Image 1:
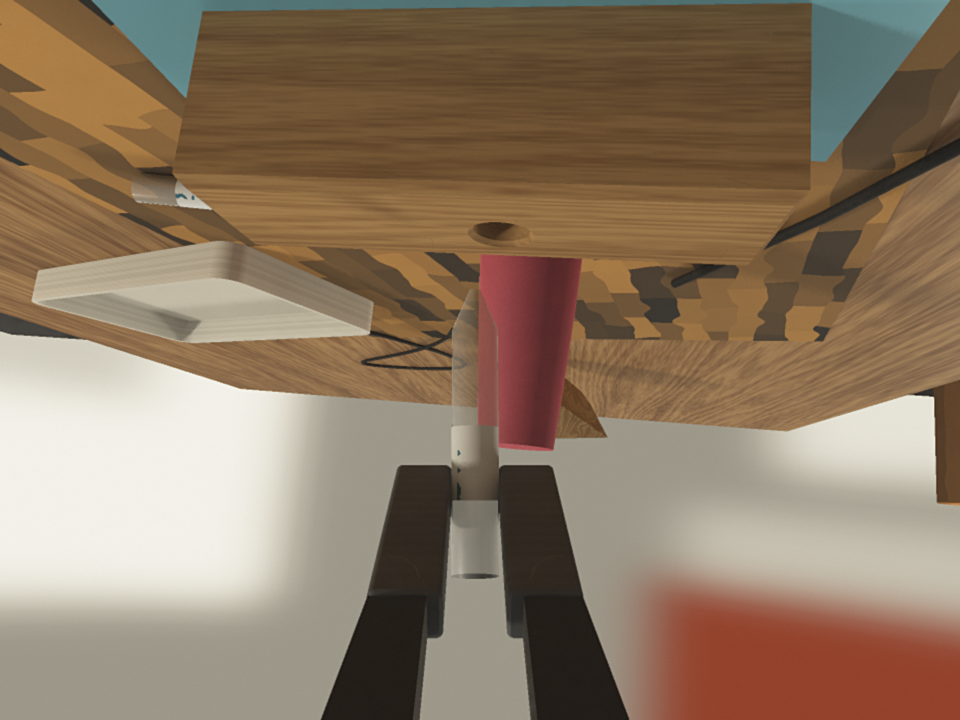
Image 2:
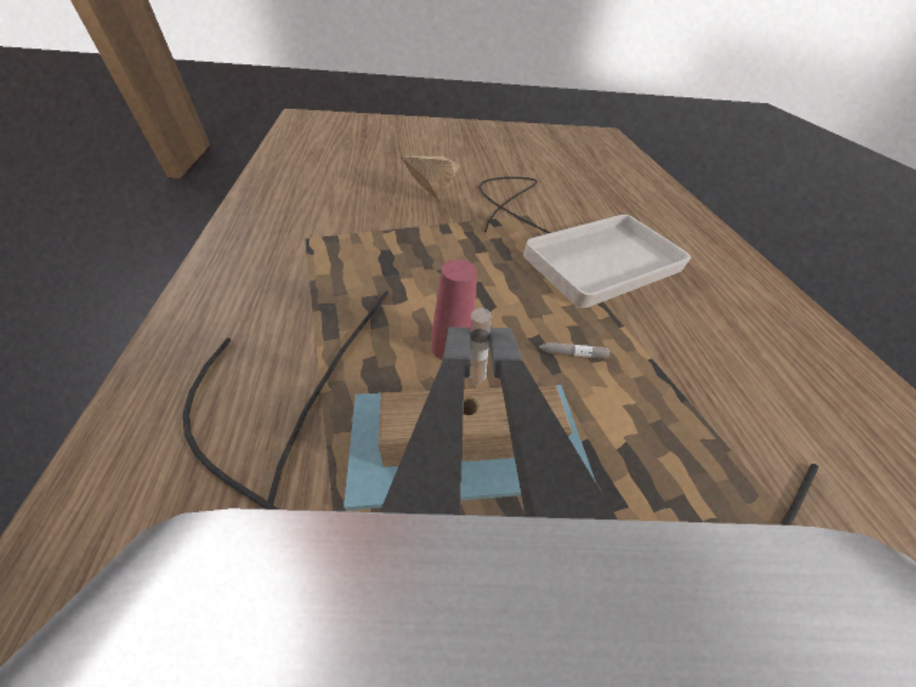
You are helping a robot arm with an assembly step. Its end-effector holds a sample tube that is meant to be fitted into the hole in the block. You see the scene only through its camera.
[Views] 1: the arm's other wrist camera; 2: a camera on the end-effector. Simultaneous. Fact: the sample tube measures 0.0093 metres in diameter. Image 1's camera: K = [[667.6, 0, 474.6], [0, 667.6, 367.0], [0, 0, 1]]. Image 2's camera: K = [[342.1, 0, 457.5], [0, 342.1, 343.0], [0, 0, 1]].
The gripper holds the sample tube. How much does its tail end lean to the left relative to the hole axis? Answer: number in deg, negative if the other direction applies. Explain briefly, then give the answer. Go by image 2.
Tip at (477, 383)
50 mm back along its center line: (480, 325)
If it were straight, that would be at (490, 324)
The difference has a component of 9.6 px to the left
At about 2.13 px/mm, that's 9.6 / 2.13 = 4.5 mm
Its tail end leans asin(4.5 / 50) = 5° that way, so its tip points to the right
=> 5

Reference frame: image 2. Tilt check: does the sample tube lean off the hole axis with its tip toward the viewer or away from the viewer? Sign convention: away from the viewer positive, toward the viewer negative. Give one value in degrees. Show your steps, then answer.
Tip at (477, 383)
50 mm back along its center line: (480, 325)
If it were straight, that would be at (490, 324)
The difference has a component of 2.5 px toward the viewer
At about 1.52 px/mm, that's 2.5 / 1.52 = 1.6 mm
Its tail end leans asin(1.6 / 50) = 2° that way, so its tip points away from the viewer
=> 2

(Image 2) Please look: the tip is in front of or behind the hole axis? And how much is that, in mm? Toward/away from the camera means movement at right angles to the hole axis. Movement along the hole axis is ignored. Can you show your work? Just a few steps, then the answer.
Image 2: tip at (477, 383), hole at (468, 406)
Image 1: tip at (475, 290), hole at (501, 235)
Let g be the gap along the axis, d the offset away from image 2's camera, and s the offset to the right in image 2
s ≈ 2.4 mm
In image 2 it looks 13.5 mm out along the axis: 0.51 g + 0.86 d - 0.01 s = 13.5
In image 1 it looks 11.7 mm out along the axis: 0.93 g + 0.36 d - 0.07 s = 11.7
Solving: g = 8.7 mm, d = 10.6 mm
=> 10.6 mm behind
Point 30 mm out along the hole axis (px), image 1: (487, 386)
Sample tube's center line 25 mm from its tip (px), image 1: (475, 410)
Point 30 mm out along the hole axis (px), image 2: (474, 376)
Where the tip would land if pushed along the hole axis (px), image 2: (475, 392)
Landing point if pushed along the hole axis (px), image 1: (478, 251)
